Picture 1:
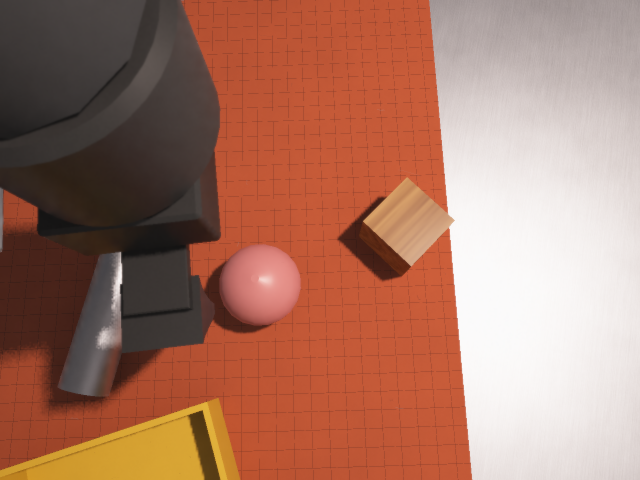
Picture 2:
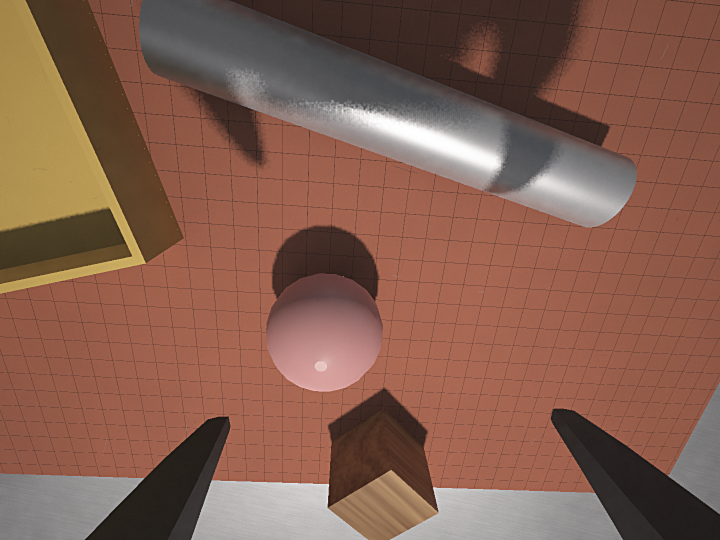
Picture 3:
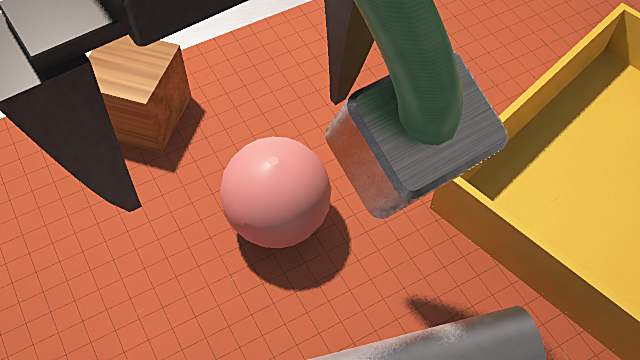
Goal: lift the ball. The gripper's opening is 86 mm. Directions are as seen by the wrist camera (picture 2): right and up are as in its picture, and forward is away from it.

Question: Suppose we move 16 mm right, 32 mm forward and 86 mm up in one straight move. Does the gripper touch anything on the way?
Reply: No
